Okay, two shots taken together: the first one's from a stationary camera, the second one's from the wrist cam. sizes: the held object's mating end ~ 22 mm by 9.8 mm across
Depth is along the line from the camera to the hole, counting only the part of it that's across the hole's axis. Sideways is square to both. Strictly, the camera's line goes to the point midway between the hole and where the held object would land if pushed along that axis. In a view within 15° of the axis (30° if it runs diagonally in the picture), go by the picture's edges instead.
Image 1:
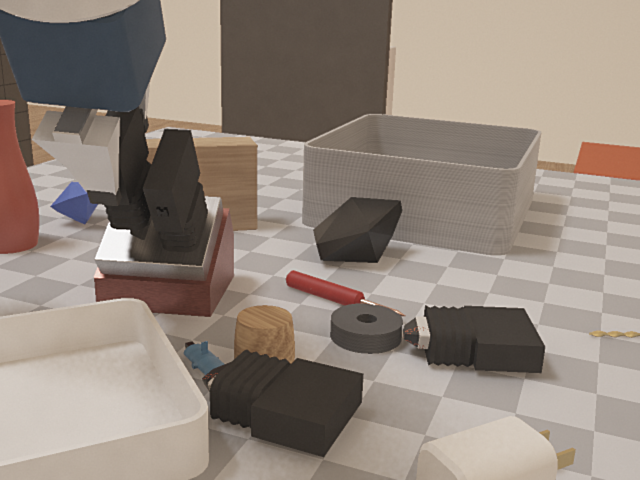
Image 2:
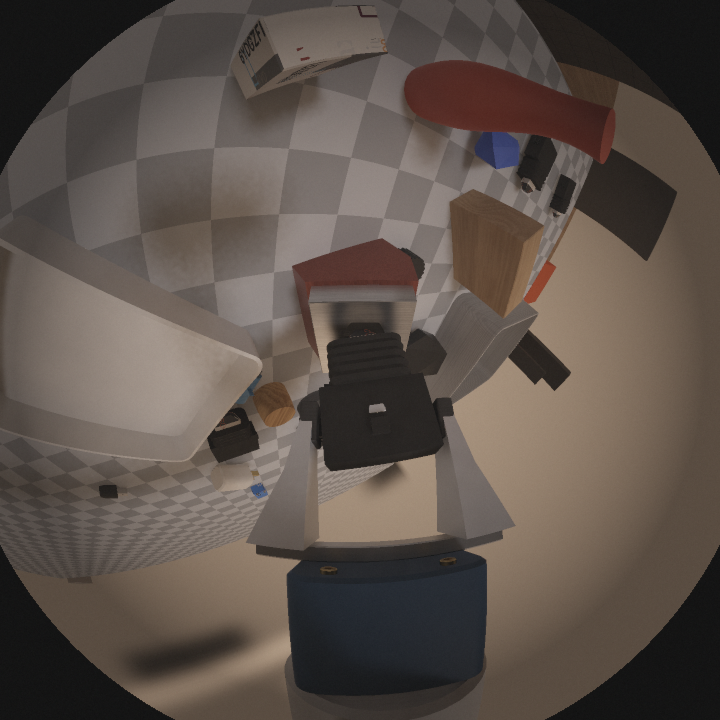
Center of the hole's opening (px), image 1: (141, 224)
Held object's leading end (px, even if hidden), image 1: (137, 223)
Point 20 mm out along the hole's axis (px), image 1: (133, 200)
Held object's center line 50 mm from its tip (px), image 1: (119, 151)
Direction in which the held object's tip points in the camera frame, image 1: [0.01, 0.72, 0.69]
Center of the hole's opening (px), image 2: (364, 329)
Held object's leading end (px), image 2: (360, 332)
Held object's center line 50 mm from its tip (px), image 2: (378, 425)
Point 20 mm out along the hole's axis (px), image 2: (366, 360)
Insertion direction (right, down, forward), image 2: [-0.02, -0.81, 0.59]
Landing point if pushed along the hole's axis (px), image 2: (360, 328)
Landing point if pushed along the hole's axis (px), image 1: (138, 226)
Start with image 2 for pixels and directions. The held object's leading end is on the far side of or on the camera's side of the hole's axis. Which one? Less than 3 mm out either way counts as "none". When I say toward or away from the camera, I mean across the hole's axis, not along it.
none
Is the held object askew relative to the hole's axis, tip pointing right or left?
Left
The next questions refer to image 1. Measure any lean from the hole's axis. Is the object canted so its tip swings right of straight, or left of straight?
Left
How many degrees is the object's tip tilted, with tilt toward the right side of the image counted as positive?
-3°
